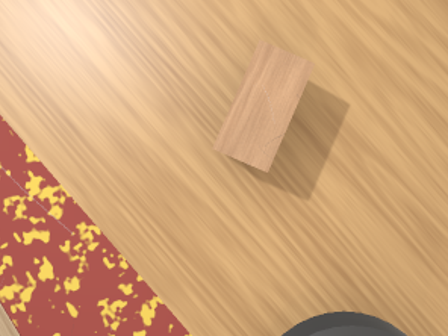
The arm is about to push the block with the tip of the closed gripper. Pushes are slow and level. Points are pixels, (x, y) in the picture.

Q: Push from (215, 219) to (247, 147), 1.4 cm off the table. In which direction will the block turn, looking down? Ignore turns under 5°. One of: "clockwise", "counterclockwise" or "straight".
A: straight
